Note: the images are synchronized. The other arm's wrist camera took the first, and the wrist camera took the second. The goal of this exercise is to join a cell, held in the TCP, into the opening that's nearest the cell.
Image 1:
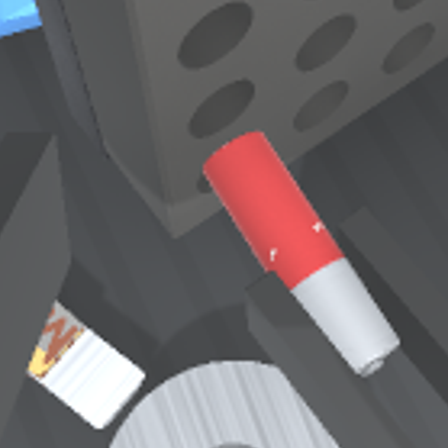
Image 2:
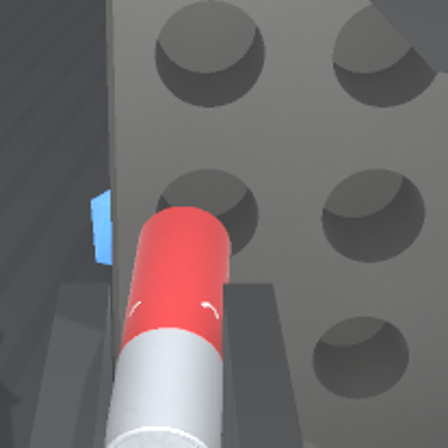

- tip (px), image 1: (232, 151)
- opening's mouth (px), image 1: (222, 109)
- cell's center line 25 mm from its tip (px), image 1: (299, 254)
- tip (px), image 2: (184, 243)
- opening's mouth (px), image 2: (207, 216)
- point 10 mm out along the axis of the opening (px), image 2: (209, 243)
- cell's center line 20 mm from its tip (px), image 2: (176, 321)
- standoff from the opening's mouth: 8.7 mm
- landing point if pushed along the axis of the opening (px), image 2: (183, 220)
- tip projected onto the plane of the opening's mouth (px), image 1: (207, 120)
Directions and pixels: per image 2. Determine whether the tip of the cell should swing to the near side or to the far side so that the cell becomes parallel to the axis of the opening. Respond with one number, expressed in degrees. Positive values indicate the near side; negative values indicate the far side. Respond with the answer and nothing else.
-8
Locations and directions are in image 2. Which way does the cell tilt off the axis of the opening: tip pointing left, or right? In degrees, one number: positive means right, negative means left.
+5
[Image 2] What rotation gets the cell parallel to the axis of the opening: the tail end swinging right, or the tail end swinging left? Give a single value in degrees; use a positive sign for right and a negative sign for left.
+5
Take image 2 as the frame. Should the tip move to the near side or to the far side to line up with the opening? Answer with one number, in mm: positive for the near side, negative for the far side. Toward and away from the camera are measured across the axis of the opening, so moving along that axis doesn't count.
+0.5
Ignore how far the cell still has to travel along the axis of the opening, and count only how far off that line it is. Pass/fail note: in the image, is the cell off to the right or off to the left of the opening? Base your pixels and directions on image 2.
Off to the left
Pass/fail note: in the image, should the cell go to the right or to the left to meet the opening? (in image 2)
To the right
